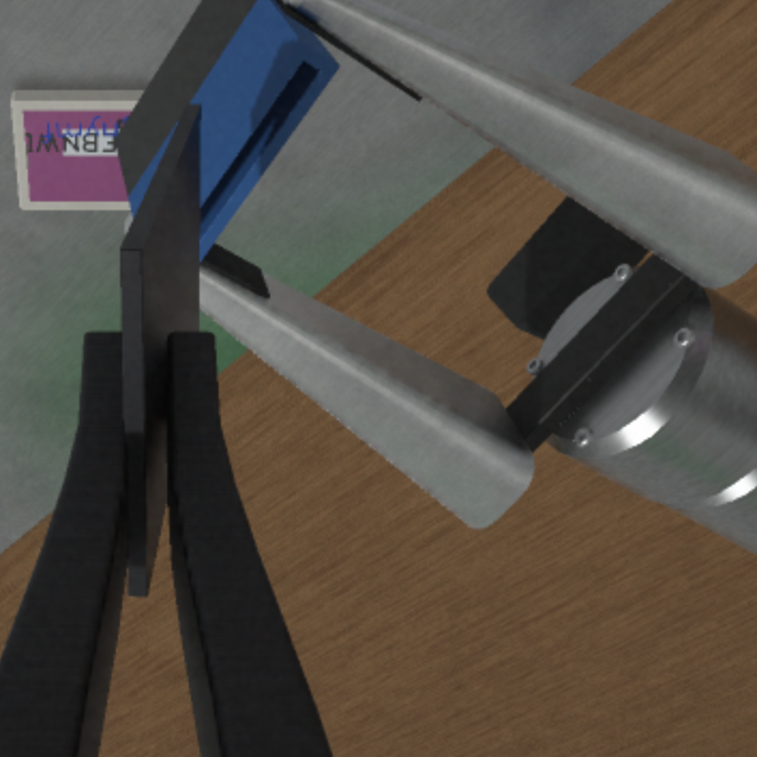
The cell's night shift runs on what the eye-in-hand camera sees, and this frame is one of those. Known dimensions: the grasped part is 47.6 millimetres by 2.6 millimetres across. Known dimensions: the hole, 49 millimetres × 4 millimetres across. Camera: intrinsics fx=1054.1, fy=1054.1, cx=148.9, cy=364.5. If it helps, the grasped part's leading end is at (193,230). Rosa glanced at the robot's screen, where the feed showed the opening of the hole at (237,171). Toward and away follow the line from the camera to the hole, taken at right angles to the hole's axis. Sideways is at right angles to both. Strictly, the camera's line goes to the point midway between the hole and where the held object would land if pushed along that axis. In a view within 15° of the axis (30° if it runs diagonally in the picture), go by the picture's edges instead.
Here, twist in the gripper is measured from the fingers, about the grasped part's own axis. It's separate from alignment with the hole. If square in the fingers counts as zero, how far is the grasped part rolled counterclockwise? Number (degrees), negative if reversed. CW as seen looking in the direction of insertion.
1
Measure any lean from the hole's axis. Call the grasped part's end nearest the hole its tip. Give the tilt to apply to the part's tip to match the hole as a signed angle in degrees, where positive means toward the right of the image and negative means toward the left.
-9°
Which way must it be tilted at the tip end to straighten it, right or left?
left
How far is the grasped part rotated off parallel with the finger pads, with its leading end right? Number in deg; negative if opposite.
7
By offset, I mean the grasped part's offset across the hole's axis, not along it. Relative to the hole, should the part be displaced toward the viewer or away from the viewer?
Toward the viewer
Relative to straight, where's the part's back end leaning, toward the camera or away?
It's leaning toward the camera.
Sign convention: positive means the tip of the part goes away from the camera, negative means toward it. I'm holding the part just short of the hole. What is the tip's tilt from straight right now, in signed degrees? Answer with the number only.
14
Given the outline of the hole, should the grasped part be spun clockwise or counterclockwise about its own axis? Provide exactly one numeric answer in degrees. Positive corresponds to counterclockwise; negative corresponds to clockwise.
-33
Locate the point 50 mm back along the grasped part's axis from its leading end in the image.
(163,335)
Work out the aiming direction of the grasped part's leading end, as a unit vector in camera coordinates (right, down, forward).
[0.12, -0.42, 0.90]
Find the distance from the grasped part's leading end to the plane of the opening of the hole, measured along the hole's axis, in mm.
13.5 mm
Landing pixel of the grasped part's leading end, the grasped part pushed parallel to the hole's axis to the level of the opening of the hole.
(182,199)
